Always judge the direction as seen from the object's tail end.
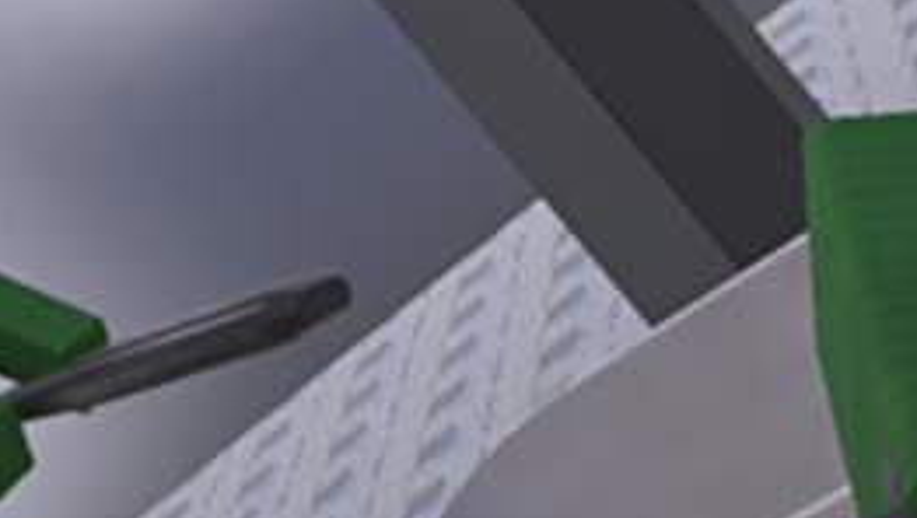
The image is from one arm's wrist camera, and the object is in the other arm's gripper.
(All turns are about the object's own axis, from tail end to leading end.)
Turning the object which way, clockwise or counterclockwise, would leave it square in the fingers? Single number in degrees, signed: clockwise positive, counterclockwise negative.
16.5
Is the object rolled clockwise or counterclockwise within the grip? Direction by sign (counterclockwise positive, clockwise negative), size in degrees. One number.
16.5
